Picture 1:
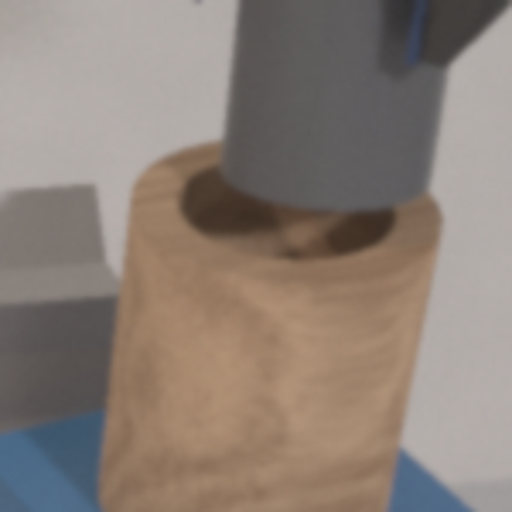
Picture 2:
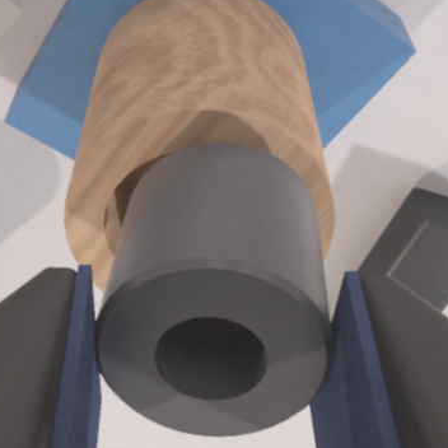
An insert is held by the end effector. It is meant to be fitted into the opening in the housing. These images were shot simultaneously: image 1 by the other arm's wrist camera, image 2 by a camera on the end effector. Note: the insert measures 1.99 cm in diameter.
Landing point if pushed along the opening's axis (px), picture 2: [220, 211]
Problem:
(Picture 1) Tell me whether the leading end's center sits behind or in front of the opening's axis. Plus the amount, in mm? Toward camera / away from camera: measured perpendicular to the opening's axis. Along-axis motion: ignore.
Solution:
1.7 mm behind
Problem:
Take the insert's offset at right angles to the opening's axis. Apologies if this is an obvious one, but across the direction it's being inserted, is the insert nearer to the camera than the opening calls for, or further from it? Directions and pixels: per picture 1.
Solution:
further
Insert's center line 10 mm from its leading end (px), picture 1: [339, 65]
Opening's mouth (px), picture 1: [285, 207]
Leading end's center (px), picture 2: [221, 229]
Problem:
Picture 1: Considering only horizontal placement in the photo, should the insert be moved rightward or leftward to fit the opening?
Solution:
It should be moved leftward.
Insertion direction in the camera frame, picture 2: [0.04, -0.68, 0.73]
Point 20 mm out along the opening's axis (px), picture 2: [196, 370]
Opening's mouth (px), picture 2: [198, 230]
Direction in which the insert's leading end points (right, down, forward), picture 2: [0.10, -0.60, 0.79]
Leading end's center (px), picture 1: [324, 173]
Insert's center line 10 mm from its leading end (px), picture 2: [216, 287]
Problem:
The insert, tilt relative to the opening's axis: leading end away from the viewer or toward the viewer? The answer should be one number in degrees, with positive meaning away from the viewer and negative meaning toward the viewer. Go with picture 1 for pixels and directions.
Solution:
-7
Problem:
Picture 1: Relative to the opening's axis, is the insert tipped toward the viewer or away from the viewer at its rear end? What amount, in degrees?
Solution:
7° away
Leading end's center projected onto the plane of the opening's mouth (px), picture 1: [320, 203]
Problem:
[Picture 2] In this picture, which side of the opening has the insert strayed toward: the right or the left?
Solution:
It has strayed toward the right.
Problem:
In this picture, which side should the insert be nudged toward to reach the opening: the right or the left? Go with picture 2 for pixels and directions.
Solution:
It should be nudged toward the left.
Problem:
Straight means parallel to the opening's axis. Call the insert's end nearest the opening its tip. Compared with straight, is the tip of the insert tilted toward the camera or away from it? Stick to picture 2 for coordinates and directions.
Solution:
The tip is tilted 6° away from the camera.
